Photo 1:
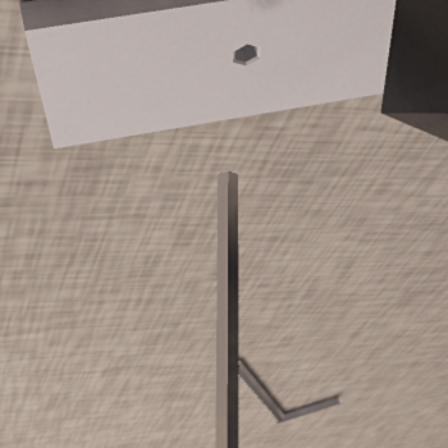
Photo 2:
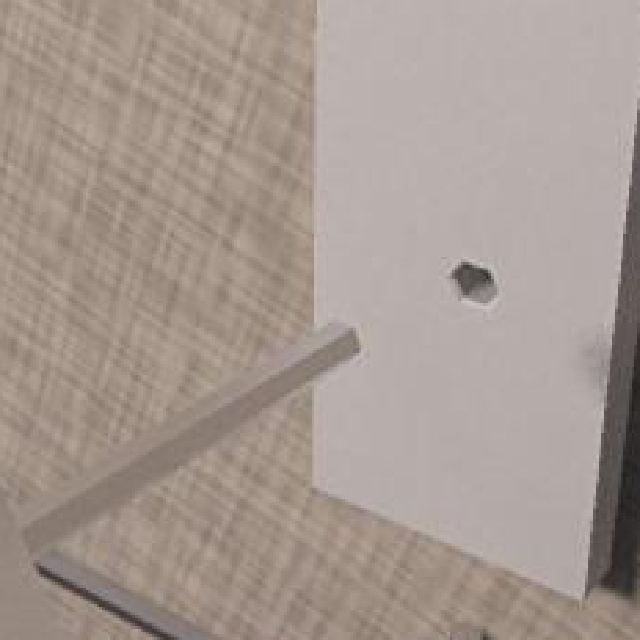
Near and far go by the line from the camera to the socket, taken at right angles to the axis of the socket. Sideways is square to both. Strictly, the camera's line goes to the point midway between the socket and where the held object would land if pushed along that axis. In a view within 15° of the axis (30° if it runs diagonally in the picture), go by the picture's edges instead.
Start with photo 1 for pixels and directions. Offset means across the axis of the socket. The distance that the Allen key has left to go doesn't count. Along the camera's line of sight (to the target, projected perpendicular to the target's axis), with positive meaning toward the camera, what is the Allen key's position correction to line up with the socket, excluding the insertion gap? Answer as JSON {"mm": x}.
{"mm": -1.9}

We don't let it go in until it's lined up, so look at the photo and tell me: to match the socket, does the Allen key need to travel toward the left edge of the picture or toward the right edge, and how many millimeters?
Toward the right edge, 8.6 mm

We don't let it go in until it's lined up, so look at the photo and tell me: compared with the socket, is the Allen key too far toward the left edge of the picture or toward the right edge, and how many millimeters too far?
Toward the left edge, 8.6 mm

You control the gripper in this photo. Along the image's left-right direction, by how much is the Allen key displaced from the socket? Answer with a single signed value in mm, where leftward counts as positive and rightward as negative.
+8.6 mm

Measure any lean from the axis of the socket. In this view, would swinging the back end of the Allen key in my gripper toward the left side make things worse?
Yes

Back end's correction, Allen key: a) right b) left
a

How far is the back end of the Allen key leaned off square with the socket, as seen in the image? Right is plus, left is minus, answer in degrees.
-13°

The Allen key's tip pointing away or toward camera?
away

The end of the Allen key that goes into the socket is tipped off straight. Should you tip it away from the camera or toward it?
toward

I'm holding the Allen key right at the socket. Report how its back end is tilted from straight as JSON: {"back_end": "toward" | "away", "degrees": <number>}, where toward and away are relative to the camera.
{"back_end": "toward", "degrees": 3}
